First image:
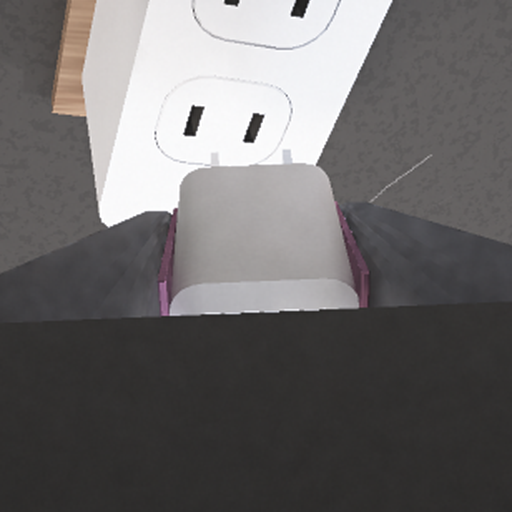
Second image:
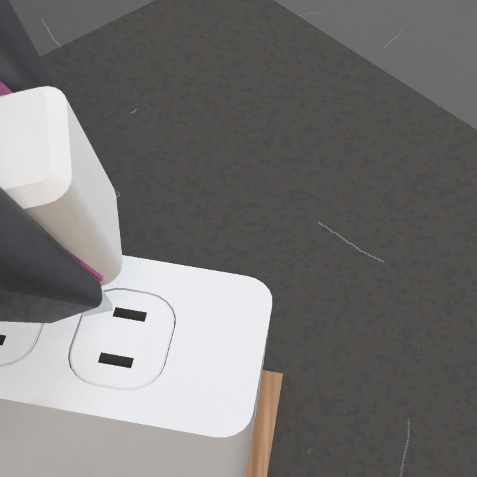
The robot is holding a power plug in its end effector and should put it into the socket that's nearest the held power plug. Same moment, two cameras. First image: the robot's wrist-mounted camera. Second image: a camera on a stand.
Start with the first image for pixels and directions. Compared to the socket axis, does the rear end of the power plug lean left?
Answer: Yes
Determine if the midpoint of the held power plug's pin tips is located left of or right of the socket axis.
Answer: Right
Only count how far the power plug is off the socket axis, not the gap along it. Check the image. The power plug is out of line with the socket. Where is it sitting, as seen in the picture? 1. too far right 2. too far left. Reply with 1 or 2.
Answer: 1
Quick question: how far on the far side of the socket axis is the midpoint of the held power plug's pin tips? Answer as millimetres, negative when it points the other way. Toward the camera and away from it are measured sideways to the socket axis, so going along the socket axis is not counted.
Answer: -4.4
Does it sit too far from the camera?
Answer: No.
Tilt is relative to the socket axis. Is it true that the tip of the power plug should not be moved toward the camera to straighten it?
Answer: No
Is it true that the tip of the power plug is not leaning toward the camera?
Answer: Yes
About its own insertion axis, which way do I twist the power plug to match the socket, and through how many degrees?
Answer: Clockwise, through 18 degrees.
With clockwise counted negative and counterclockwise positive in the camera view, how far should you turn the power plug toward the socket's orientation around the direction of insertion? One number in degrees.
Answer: -18°
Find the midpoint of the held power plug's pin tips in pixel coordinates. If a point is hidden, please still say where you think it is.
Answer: (250, 165)
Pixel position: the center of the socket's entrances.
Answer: (224, 124)
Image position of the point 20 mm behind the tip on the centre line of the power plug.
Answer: (255, 223)
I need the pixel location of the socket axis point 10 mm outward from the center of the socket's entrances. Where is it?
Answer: (234, 157)
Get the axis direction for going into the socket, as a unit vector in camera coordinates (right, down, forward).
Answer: [-0.21, -0.73, 0.66]
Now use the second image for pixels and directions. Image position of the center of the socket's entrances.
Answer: (123, 336)
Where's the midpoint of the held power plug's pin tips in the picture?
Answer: (96, 284)
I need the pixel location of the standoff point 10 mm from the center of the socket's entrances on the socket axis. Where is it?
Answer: (121, 310)
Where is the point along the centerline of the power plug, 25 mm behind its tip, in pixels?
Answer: (57, 226)
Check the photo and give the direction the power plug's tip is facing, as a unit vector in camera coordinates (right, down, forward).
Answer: [0.15, 0.47, 0.87]
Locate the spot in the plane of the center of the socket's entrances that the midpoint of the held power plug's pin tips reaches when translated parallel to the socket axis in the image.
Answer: (101, 333)
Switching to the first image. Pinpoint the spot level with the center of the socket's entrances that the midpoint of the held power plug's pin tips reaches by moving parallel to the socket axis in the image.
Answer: (230, 104)
